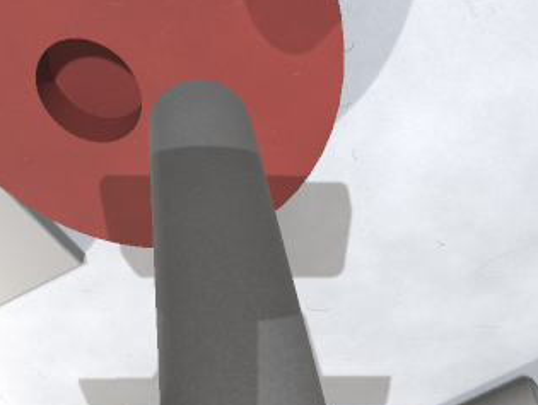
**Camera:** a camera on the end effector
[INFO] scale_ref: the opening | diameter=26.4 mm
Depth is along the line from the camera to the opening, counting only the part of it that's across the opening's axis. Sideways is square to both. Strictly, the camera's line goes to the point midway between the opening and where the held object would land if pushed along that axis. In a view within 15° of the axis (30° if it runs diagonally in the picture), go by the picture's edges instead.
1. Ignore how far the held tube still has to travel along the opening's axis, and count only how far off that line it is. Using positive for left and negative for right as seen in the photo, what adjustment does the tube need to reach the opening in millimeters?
+28 mm

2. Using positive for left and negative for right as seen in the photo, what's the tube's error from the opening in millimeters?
-28 mm

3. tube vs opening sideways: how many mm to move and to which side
28 mm, left

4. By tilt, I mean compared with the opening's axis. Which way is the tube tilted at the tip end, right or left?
Left

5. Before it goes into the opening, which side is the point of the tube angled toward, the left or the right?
It's angled toward the left.

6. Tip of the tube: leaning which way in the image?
Left
